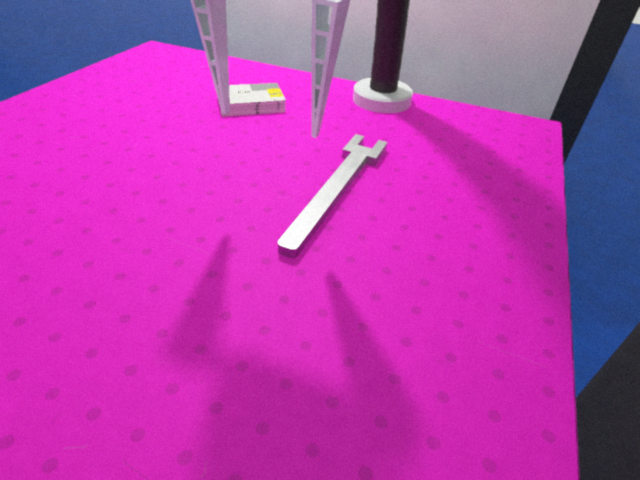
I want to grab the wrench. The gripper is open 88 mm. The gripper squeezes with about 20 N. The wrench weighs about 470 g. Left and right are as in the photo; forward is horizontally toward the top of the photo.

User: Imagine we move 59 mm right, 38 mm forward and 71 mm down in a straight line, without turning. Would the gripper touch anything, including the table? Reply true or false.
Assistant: false
